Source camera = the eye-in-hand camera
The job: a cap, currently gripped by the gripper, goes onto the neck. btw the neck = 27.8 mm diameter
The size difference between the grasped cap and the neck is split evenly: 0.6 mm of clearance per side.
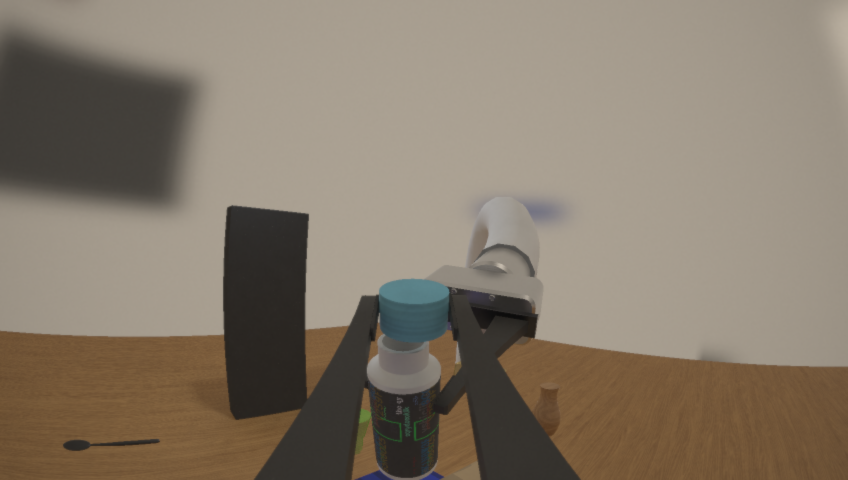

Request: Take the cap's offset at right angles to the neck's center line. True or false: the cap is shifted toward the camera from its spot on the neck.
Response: True
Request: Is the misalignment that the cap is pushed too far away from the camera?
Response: No
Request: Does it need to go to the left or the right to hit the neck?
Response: left
